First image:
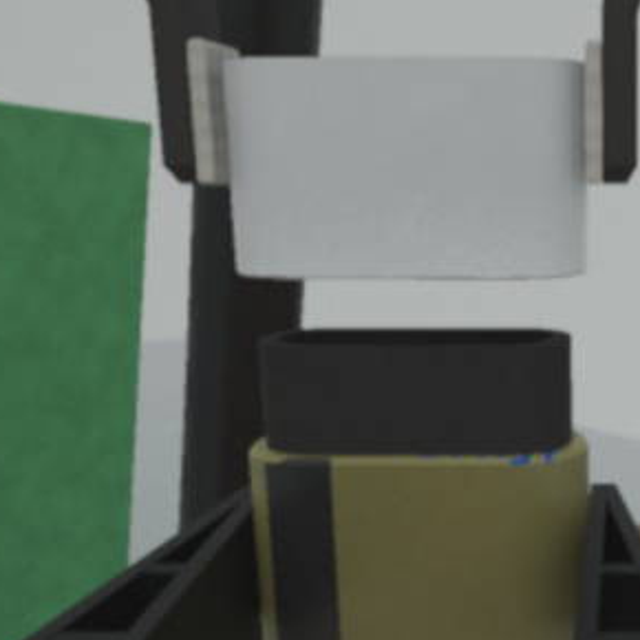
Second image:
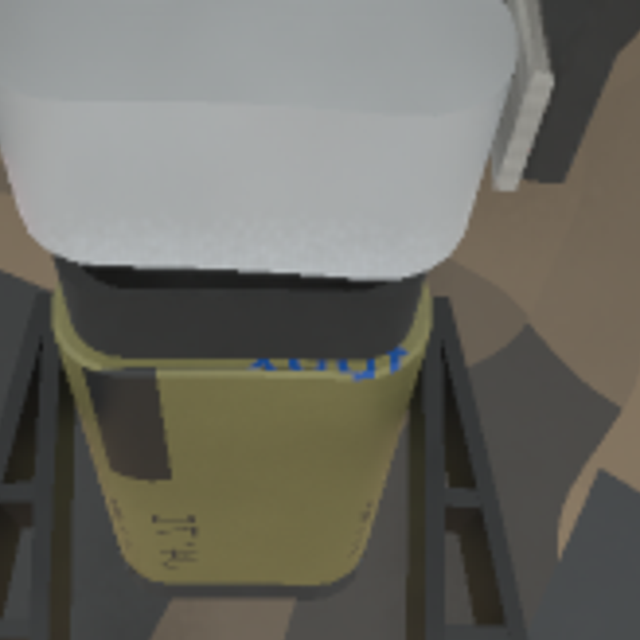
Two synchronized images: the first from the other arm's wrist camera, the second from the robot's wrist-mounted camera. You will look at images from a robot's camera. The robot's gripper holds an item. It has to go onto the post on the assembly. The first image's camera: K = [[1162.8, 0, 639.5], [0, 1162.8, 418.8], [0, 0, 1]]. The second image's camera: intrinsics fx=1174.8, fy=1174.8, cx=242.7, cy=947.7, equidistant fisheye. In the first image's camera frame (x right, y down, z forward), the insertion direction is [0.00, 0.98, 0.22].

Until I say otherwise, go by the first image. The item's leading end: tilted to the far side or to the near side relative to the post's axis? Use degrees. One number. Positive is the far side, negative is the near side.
0
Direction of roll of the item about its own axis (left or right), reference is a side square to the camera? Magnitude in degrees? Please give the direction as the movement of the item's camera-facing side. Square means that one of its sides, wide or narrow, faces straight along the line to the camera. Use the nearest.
left, 14°
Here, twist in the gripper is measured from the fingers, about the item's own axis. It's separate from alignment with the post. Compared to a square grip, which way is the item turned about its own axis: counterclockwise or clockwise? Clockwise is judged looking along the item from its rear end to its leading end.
clockwise
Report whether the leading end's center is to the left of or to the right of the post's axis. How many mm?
right, 0.1 mm
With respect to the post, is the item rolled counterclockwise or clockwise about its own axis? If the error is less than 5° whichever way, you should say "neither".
neither
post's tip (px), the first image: (417, 336)
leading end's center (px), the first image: (415, 271)
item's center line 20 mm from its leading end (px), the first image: (407, 89)
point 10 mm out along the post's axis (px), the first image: (413, 249)
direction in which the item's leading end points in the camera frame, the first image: [0.00, 0.98, 0.22]
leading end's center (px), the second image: (243, 188)
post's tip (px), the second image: (241, 233)
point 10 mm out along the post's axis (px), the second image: (241, 171)
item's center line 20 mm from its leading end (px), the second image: (243, 39)
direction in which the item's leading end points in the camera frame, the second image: [0.00, 0.00, 1.00]
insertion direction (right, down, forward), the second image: [0.00, 0.00, 1.00]
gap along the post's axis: 7.5 mm
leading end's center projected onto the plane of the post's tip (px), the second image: (243, 234)
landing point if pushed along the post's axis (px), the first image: (418, 336)
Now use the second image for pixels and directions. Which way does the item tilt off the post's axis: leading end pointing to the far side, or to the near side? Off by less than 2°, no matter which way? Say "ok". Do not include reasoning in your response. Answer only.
ok
